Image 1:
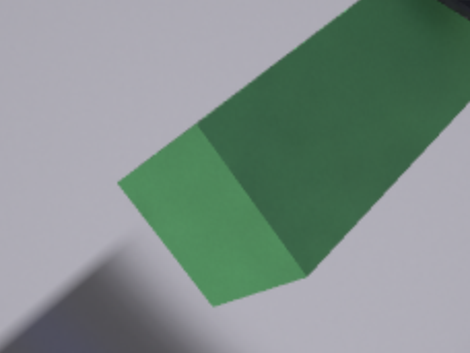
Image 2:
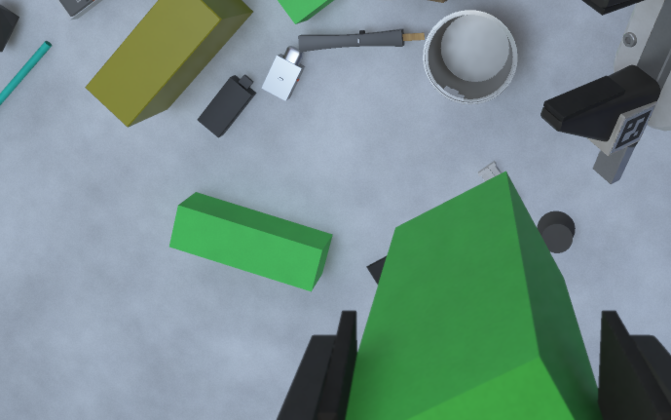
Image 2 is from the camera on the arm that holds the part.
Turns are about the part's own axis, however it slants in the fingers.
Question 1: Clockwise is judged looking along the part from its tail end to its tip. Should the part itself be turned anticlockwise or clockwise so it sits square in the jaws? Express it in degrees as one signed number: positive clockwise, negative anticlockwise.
29
